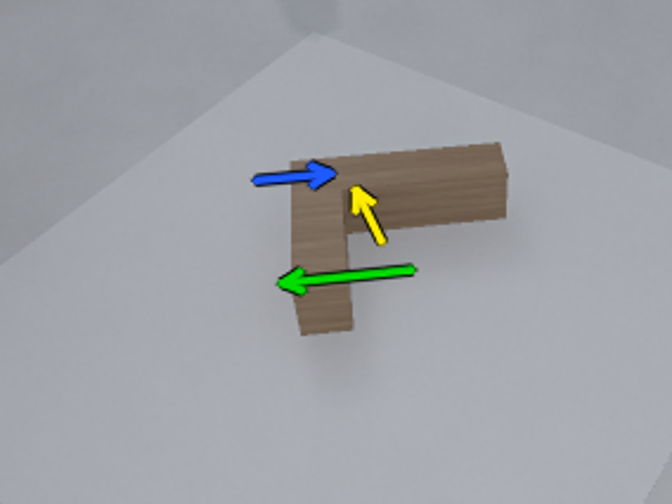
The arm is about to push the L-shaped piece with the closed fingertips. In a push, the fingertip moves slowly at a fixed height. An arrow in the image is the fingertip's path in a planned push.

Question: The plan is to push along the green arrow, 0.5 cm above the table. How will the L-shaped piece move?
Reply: It slides, and turns clockwise by about 35° (seen from above).
